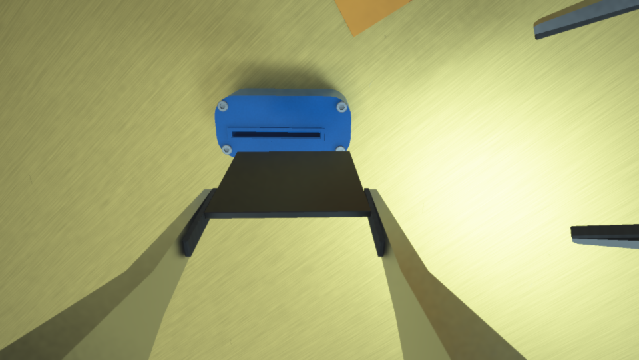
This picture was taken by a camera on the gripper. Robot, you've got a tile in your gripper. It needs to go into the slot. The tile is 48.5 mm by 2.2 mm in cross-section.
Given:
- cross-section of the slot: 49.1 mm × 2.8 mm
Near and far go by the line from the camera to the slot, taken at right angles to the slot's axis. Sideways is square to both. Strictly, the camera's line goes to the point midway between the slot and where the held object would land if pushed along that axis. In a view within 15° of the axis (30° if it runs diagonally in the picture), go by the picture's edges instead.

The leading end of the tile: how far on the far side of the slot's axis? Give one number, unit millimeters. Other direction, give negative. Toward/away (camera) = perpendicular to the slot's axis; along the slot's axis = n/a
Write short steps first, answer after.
Leading end at [293, 153], slot at [275, 134]
Gap along the axis ≈ 44.0 mm
Pushed straight in, it lands at [300, 128]
Its miss has a component of 15.5 px toward the camera
Scale that way ≈ 1.76 px/mm
Offset = 15.5 / 1.76 = 8.8 mm
Answer: -8.8
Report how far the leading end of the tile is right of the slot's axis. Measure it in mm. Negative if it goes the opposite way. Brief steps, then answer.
Leading end at [293, 153], slot at [275, 134]
Gap along the axis ≈ 44.0 mm
Pushed straight in, it lands at [300, 128]
Its miss has a component of 20.9 px right
Scale that way ≈ 1.83 px/mm
Offset = 20.9 / 1.83 = 11.4 mm
Answer: 11.4
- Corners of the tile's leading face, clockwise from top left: [237, 151], [349, 150], [349, 155], [237, 156]
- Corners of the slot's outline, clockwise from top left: [231, 131], [320, 132], [320, 137], [232, 136]
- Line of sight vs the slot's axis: 17 deg
